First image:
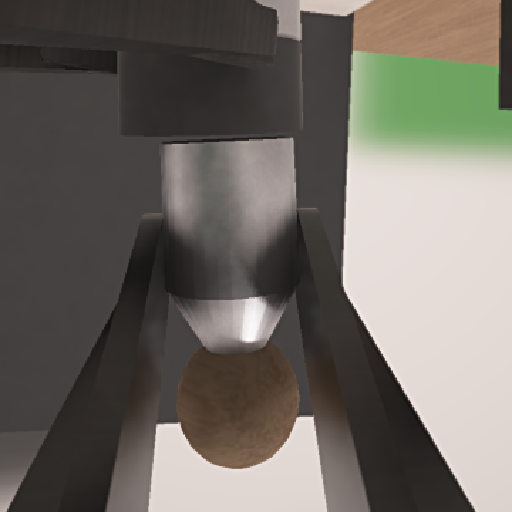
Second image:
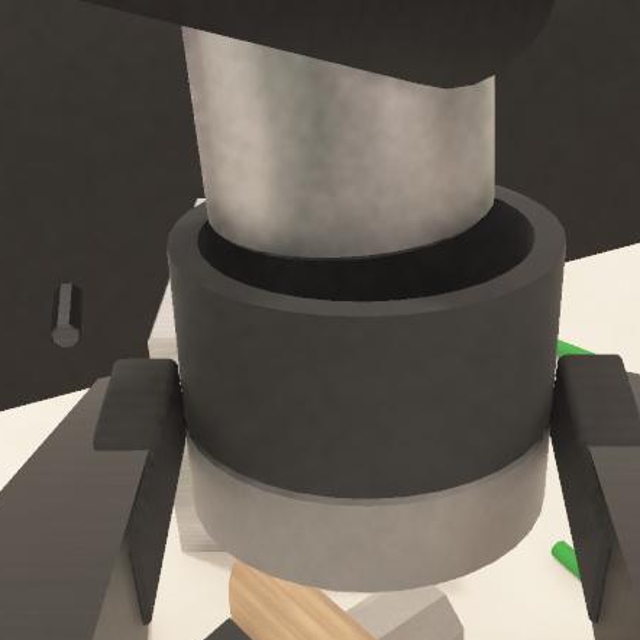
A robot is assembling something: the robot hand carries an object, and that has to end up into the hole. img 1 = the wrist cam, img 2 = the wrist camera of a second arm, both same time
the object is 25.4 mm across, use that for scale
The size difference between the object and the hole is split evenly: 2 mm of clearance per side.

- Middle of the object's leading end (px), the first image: [227, 138]
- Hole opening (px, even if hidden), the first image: [212, 131]
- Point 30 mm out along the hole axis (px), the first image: [215, 289]
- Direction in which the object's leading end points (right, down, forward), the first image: [-0.05, -1.00, 0.06]
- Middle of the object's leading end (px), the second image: [350, 205]
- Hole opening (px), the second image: [365, 231]
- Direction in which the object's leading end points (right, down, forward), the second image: [0.07, 0.86, 0.50]
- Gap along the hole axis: 1.4 mm
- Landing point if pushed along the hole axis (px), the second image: [350, 221]
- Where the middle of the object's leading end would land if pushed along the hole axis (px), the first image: [226, 131]

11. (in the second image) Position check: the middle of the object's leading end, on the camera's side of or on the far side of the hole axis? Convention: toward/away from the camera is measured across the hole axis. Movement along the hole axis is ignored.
Far side

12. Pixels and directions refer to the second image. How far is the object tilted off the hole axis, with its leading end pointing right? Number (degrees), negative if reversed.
3

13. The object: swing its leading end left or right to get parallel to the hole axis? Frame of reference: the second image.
Left
